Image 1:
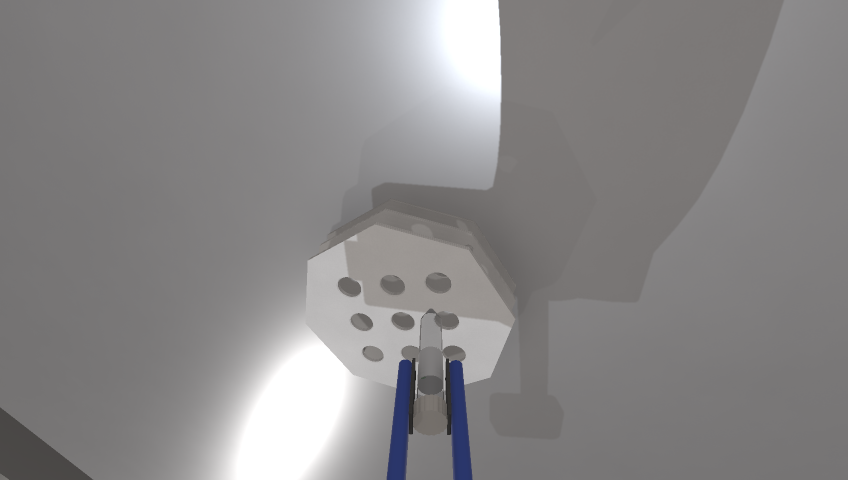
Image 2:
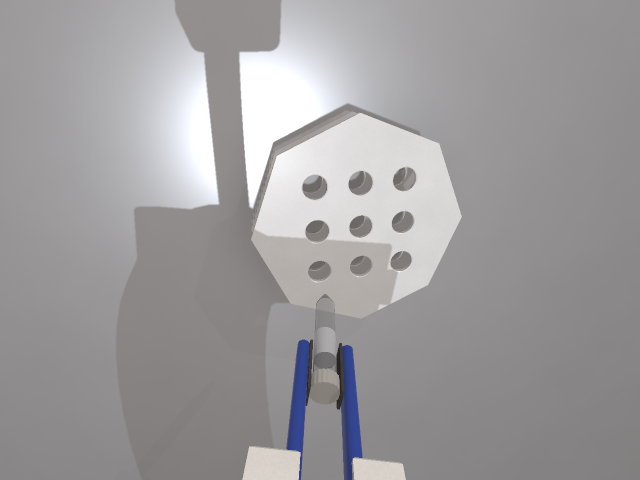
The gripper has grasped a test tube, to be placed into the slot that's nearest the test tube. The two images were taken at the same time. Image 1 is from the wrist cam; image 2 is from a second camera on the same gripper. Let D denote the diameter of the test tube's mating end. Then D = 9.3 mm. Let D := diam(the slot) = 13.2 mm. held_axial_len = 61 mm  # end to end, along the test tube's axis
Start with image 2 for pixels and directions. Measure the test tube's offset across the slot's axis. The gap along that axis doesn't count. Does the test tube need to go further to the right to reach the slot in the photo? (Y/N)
Y

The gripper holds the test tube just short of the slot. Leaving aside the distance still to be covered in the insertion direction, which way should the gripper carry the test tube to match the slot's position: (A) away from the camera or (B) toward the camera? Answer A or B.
B

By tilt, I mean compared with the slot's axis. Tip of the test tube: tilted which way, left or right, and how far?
12° to the right

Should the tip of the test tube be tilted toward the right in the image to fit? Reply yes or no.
no

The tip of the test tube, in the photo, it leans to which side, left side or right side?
right
